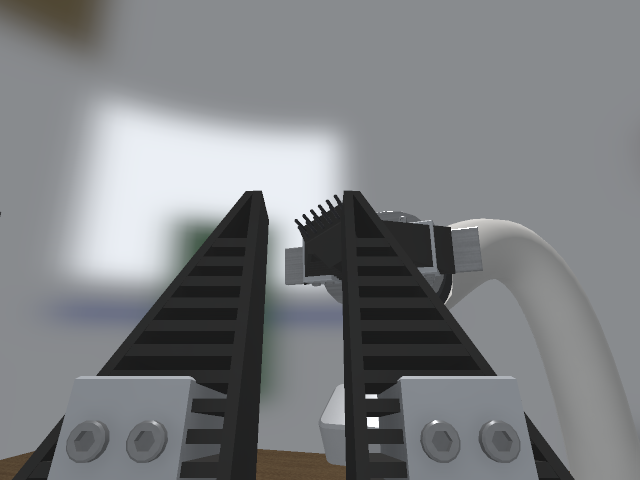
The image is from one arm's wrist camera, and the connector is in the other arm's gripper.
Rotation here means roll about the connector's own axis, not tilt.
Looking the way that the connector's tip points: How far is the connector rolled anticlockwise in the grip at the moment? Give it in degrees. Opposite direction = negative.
-27.7
